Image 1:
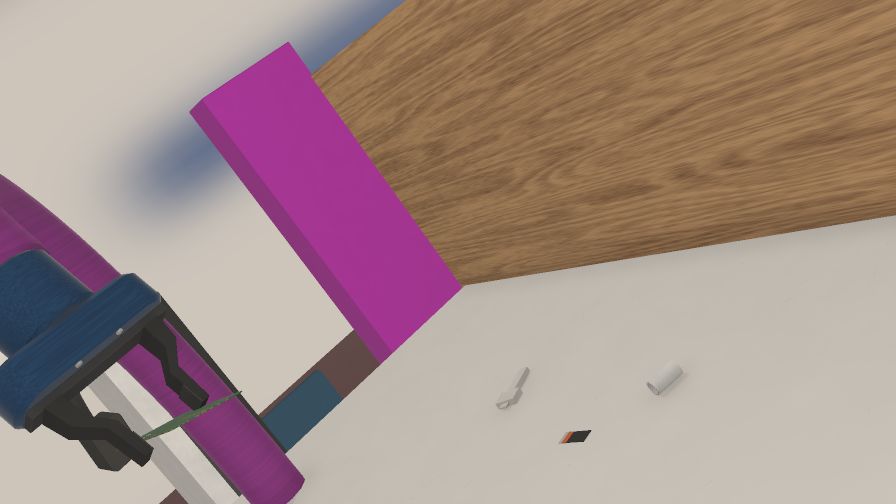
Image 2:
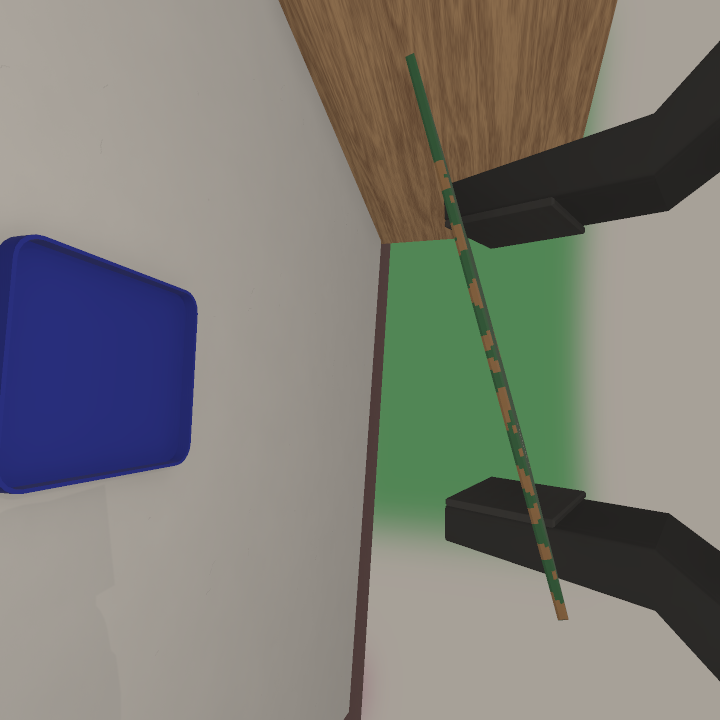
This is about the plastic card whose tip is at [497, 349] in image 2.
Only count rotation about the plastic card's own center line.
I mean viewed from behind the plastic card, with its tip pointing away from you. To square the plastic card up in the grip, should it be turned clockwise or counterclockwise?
Clockwise
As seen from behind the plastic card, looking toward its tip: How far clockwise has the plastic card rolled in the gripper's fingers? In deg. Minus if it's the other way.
-15
